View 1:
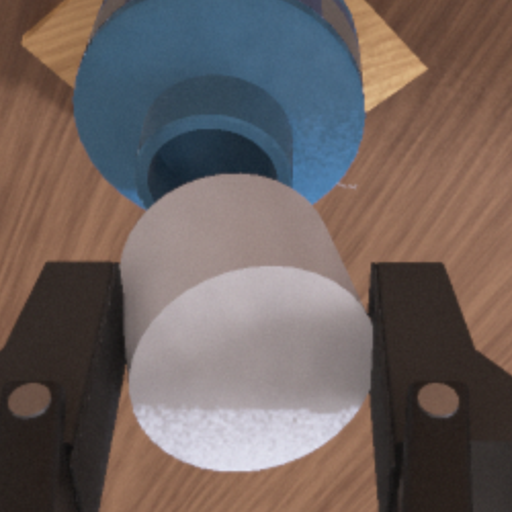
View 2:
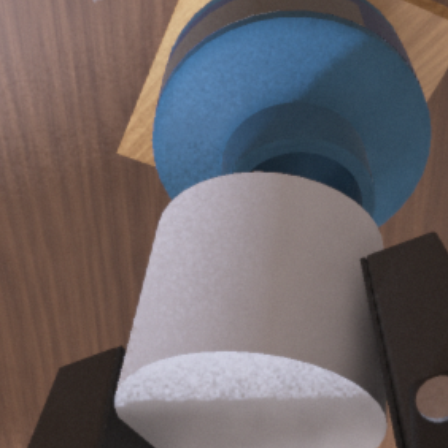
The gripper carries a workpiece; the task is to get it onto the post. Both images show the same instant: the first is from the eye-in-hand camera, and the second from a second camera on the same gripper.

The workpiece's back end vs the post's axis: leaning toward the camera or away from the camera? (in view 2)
Away

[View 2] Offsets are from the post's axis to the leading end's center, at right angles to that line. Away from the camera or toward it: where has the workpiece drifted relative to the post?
Toward it

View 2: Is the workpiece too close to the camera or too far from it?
Too close

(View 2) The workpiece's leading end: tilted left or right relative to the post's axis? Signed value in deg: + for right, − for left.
+7

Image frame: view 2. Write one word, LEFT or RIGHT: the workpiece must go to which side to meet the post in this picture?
RIGHT
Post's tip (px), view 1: (212, 182)
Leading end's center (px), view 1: (227, 268)
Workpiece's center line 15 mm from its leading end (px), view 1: (243, 325)
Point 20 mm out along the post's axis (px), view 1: (203, 266)
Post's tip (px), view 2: (298, 206)
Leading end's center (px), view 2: (270, 246)
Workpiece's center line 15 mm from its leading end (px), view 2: (259, 339)
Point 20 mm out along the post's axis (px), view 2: (306, 290)
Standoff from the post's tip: 15 mm
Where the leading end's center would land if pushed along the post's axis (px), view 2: (268, 189)
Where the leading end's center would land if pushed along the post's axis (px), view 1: (232, 207)

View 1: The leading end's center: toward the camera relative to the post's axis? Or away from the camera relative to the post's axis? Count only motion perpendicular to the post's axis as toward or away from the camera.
Away

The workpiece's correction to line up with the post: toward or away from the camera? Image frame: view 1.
Toward
